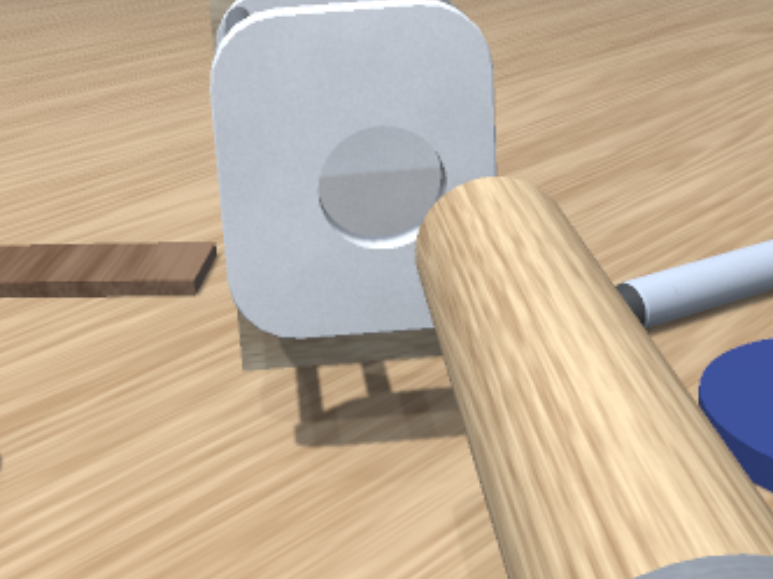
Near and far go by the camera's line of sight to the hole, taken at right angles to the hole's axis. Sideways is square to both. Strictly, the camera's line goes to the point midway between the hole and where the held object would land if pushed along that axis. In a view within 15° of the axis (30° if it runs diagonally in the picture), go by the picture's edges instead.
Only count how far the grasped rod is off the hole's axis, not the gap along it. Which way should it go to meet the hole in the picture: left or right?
Left
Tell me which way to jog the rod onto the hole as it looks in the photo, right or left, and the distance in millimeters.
Left, 11.3 millimeters
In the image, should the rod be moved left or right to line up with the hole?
Left
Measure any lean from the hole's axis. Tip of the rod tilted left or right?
Right
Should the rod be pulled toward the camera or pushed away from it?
pushed
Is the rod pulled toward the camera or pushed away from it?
pulled
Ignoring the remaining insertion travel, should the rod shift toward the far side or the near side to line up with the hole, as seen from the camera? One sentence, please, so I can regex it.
It should shift toward the far side.
